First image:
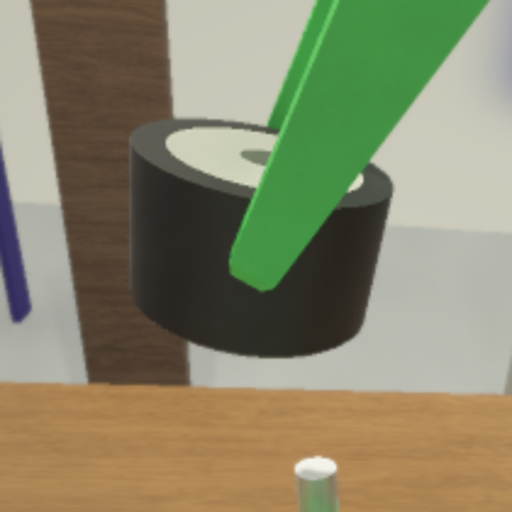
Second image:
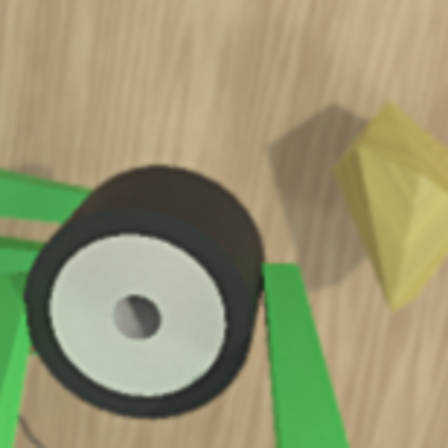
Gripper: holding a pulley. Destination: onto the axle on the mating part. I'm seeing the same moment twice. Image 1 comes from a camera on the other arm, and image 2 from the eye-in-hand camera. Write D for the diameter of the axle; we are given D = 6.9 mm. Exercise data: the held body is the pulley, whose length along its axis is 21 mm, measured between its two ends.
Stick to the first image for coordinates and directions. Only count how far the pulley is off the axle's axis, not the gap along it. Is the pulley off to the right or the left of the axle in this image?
The left

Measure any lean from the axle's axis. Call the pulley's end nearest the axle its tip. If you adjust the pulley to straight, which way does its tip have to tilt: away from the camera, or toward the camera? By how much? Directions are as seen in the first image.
Toward the camera, 8.6 degrees

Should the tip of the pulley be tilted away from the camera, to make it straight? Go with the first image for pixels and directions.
No

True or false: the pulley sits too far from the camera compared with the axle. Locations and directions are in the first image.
True

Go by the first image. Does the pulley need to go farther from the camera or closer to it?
Closer to the camera, by 2 mm.

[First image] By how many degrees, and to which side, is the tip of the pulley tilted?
12.2° to the left

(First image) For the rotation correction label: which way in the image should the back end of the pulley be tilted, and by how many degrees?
Left, 12.2°

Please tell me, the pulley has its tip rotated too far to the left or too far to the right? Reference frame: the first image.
Too far to the left.
